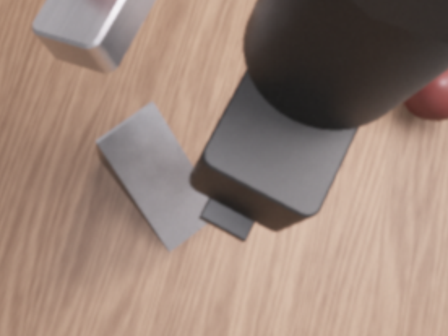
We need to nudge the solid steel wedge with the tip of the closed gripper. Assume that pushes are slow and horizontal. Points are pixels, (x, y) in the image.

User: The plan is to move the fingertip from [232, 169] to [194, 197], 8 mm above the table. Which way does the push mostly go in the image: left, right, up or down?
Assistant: left

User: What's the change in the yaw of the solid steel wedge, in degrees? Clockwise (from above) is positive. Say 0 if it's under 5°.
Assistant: 21
